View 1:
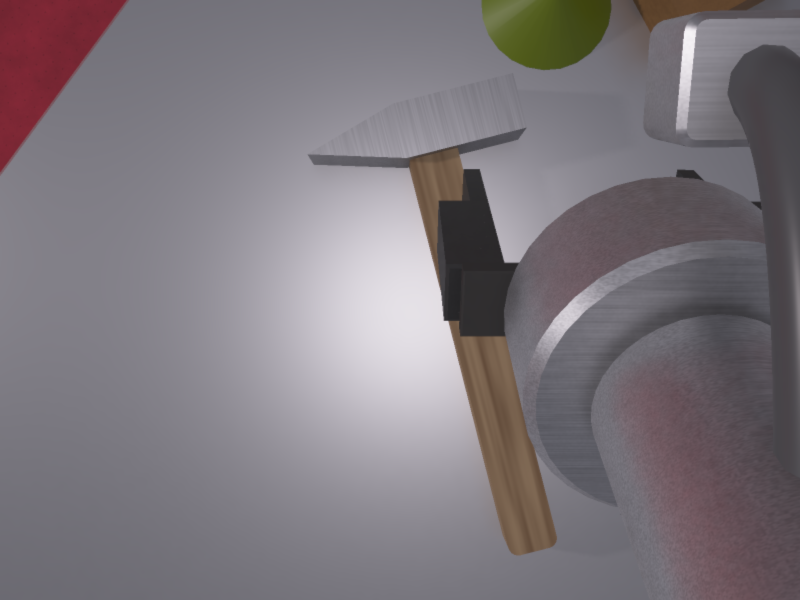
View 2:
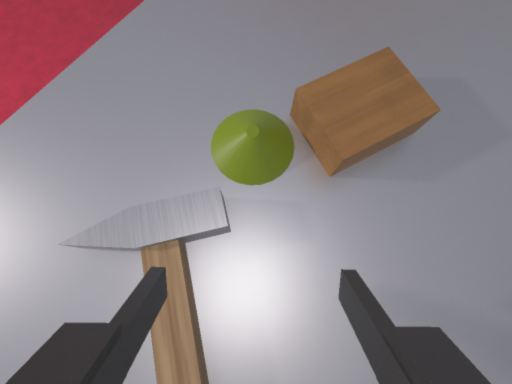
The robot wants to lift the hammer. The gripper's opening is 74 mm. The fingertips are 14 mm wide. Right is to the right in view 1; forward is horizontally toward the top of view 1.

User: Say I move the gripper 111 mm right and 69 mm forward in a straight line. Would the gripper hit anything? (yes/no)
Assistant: no
